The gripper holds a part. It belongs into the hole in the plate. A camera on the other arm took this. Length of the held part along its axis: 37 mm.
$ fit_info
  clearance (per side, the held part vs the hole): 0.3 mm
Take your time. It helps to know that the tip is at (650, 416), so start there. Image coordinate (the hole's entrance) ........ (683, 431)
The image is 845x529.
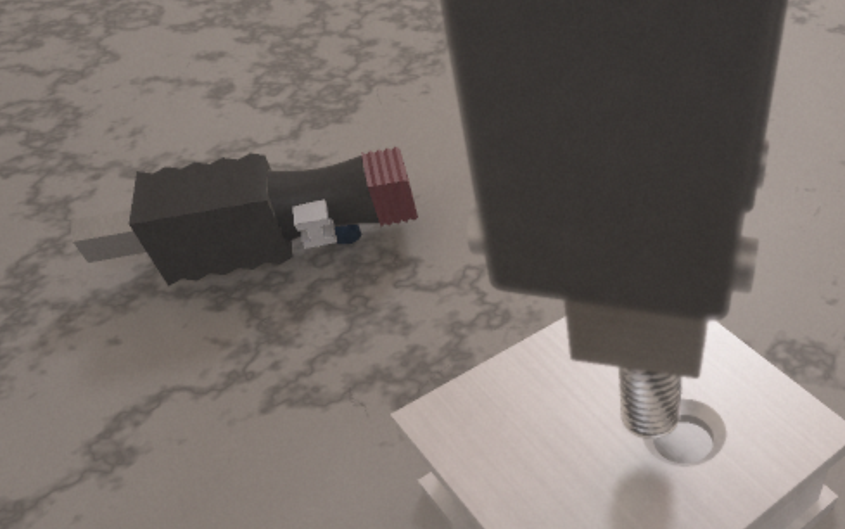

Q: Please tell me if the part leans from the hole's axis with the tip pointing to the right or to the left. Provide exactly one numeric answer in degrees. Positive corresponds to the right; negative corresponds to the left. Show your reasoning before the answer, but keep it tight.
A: Tip at (650, 416)
10 mm back along its center line: (650, 376)
If it were straight, that would be at (650, 376)
The difference has a component of 0.0 px to the right
At about 6.48 px/mm, that's 0.0 / 6.48 = 0.0 mm
Its upper end leans asin(0.0 / 10) = 0° that way
Answer: 0
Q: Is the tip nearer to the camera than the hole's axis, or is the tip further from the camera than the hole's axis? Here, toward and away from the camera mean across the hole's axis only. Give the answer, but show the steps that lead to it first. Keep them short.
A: Tip at (650, 416), hole at (683, 431)
Gap along the axis ≈ 6.7 mm
Pushed straight in, it lands at (650, 441)
Its miss has a component of 10.5 px nearer to the camera
Scale that way ≈ 4.66 px/mm
Offset = 10.5 / 4.66 = 2.3 mm
Answer: Nearer
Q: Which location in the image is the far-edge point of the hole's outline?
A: (684, 407)
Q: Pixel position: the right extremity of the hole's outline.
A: (714, 432)
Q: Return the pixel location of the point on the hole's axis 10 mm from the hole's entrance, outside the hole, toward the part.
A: (686, 394)
